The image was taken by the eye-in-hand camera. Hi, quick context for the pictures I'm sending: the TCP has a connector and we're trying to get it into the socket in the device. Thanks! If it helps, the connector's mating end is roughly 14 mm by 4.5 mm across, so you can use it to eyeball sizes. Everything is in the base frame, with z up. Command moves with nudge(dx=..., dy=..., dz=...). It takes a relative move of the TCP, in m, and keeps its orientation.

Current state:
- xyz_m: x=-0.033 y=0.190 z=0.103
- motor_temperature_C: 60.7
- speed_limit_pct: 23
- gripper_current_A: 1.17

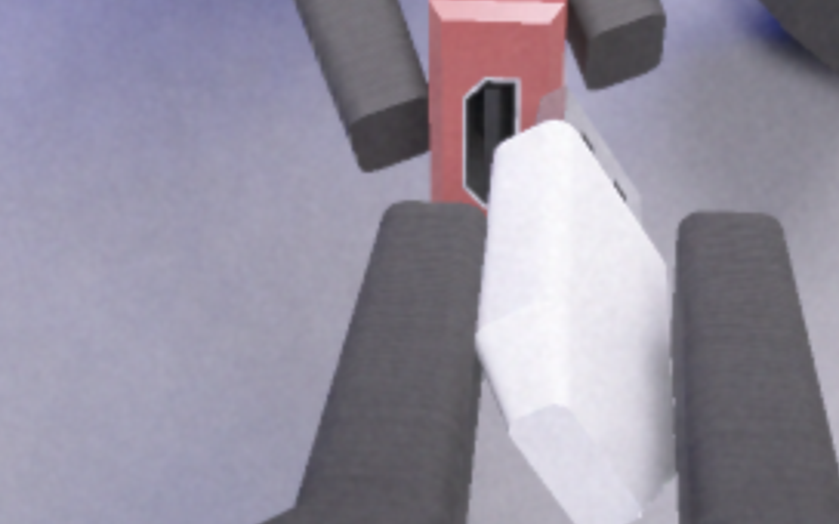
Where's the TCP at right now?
x=-0.033 y=0.190 z=0.103
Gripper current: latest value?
1.17 A
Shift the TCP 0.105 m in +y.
nudge(dx=0.000, dy=0.105, dz=0.000)
